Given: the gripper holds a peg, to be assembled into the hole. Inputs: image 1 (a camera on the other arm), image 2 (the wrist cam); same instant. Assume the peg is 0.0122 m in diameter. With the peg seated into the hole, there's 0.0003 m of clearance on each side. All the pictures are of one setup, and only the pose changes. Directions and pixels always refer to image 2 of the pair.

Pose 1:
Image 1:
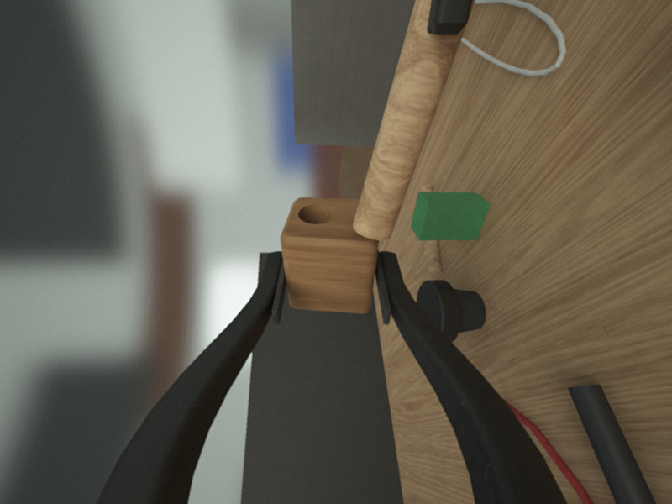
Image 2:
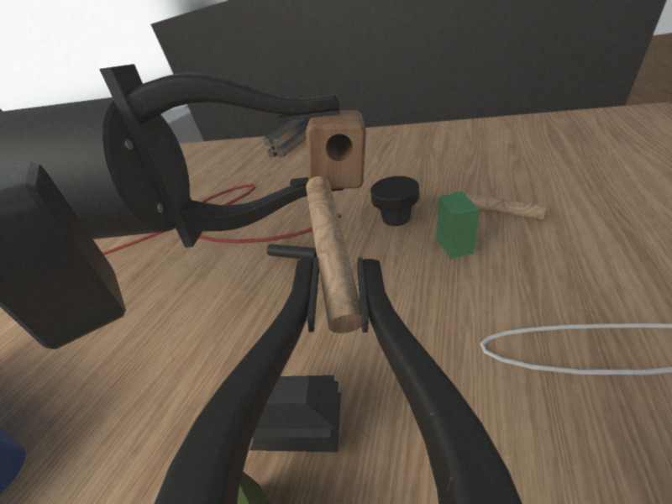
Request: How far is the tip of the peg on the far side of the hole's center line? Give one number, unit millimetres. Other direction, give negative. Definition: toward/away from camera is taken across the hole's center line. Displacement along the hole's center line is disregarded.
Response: +20

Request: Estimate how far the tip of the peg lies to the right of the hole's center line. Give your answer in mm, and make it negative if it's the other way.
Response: -9

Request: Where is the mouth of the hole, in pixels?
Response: (339, 148)

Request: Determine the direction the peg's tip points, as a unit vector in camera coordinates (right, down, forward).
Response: [-0.15, -0.73, 0.67]

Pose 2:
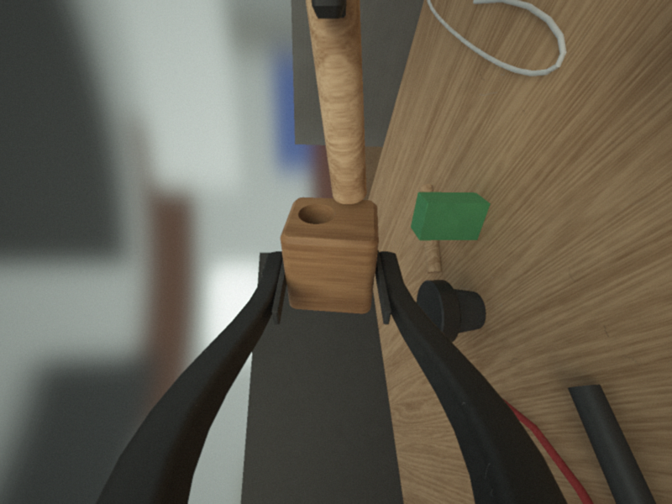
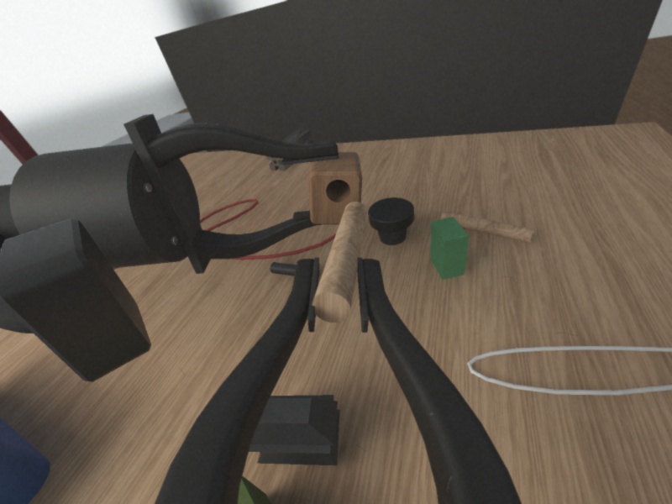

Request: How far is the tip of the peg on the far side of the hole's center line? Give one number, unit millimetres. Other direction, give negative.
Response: +11

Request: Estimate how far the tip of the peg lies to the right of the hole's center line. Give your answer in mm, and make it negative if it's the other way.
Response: +9

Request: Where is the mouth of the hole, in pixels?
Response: (338, 191)

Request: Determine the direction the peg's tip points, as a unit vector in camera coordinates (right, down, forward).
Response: [0.17, -0.50, 0.85]
